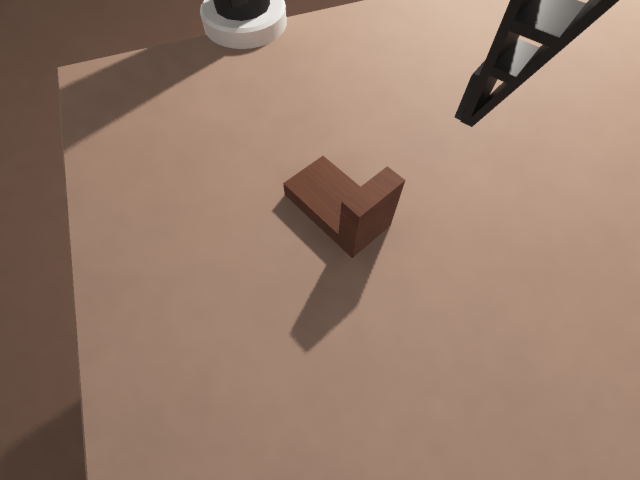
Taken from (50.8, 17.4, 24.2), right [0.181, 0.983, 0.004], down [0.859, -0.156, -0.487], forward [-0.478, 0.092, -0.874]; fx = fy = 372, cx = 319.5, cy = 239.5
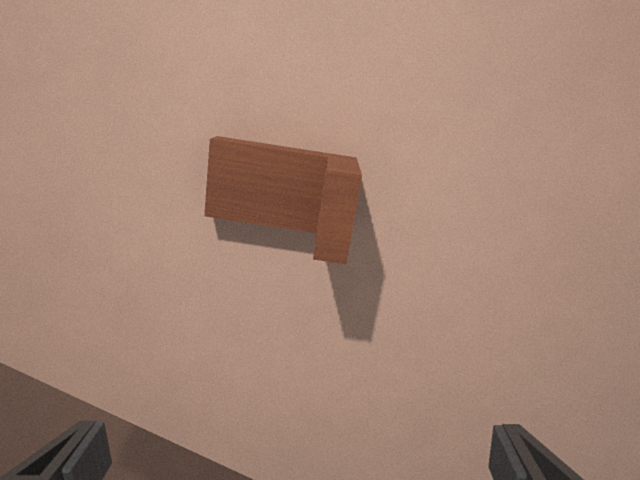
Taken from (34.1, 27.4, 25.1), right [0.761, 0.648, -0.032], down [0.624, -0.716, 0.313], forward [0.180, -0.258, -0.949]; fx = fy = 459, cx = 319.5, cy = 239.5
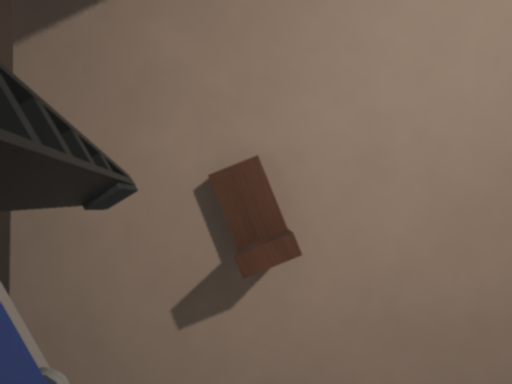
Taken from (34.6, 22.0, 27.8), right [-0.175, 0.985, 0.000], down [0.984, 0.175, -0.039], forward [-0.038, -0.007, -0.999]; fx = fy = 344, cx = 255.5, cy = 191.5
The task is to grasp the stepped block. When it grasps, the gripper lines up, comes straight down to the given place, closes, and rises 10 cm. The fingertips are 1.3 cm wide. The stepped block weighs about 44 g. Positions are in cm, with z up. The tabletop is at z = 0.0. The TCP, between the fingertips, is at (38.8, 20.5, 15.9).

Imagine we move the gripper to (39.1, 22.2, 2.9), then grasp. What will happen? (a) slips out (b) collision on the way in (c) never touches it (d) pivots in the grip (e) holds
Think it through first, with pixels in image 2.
Open fingertips: (250, 237) and (436, 236)
Their height above the table: 2.9 cm
Way in: clear.
The fingers overlap it by 2.6 cm from their tips.
Width at the pads: 1.5 cm
Once gripped, the pads press on it head-on.
Weight: about 44 g
Center of mass: (299, 193), 2.7 cm horizontally from the middle of where it's gripped
The pads can hold that.
Answer: e
